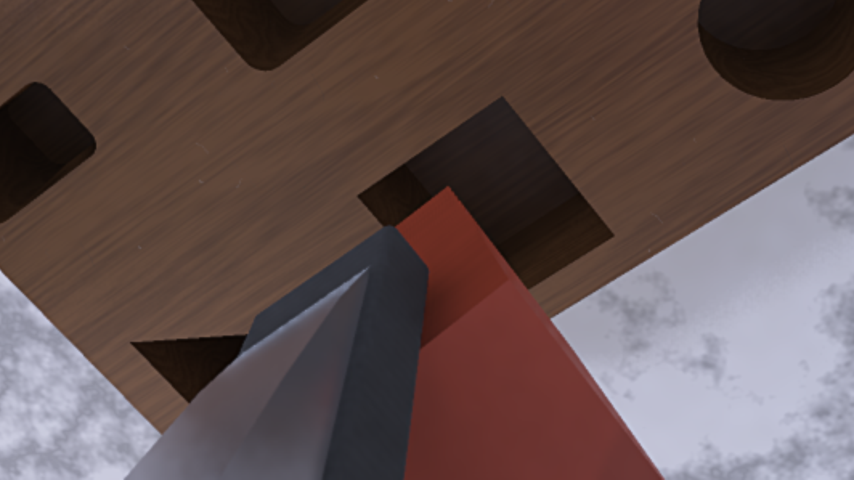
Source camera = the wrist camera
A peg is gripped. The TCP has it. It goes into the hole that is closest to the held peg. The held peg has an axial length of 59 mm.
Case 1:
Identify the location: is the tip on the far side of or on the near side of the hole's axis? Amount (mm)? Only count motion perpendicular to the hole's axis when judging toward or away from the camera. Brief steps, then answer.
Tip at [427, 332], hole at [485, 215]
Gap along the axis ≈ 47.5 mm
Pushed straight in, it lands at [461, 188]
Its miss has a component of 21.7 px to the near side
Scale that way ≈ 4.66 px/mm
Offset = 21.7 / 4.66 = 4.7 mm
Answer: Near side, 4.7 mm

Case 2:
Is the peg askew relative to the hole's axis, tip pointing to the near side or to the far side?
Far side

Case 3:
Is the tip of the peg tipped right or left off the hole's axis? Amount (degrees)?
Left, 9°

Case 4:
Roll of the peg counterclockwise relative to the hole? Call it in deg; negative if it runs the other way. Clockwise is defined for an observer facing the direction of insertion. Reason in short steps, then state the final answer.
Across its tip, its midline runs from [343, 399] to [510, 267]
Matched to the hole, that would run from [344, 401] to [509, 265]
So it's rolled about 1° clockwise
Answer: -1

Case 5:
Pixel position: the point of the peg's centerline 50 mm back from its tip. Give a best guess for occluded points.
[465, 472]

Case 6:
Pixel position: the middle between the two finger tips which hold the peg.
[453, 427]

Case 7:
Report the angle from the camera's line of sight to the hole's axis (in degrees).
29°
